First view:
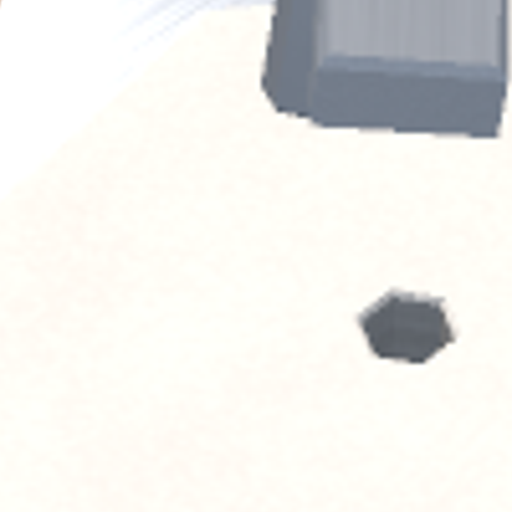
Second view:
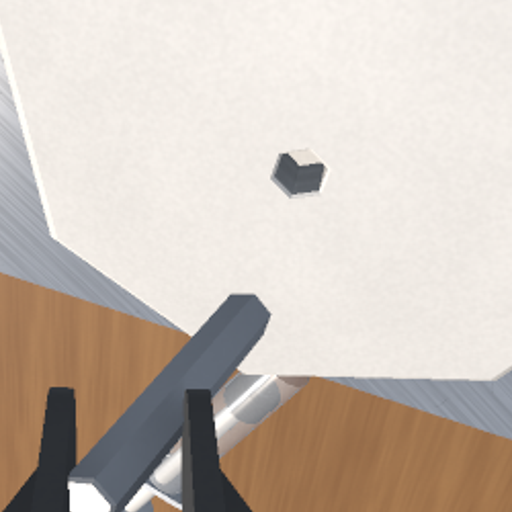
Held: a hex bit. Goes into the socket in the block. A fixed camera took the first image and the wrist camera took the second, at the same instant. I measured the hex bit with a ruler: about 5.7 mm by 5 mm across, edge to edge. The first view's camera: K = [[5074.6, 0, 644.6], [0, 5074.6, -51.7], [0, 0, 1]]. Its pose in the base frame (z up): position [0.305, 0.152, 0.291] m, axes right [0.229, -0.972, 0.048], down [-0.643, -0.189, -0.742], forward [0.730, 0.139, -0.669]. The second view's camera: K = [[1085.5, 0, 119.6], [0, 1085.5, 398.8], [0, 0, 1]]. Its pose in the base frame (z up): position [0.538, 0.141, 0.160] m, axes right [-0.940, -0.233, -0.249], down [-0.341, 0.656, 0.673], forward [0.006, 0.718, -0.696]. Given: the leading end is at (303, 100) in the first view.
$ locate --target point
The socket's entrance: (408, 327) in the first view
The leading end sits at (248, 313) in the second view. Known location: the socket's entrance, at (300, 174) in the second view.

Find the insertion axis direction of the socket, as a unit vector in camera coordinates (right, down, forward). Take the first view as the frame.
[-0.05, 0.74, 0.67]
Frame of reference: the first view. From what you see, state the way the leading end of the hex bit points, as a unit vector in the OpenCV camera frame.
[-0.18, 0.87, 0.46]
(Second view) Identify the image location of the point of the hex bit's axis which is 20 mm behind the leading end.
(168, 407)
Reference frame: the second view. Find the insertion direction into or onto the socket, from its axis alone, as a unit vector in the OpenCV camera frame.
[0.25, -0.67, 0.70]
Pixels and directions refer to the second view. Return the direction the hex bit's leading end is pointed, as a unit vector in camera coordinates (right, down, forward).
[0.47, -0.51, 0.72]
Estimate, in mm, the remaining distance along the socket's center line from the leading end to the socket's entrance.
17.9 mm
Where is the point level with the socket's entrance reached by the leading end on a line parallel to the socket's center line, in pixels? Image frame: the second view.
(273, 221)
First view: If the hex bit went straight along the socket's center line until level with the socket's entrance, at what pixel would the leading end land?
(302, 296)
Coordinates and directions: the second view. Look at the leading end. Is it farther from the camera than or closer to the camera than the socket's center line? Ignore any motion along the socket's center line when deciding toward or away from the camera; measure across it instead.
Farther
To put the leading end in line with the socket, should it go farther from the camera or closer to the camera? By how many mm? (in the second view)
7.2 mm closer
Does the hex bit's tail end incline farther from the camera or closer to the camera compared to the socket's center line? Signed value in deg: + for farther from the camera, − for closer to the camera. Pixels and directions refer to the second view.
-6.5
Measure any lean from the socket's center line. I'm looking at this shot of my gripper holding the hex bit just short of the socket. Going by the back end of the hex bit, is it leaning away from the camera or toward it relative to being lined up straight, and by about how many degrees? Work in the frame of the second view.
Toward the camera, 6.5°
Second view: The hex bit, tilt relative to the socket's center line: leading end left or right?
Right
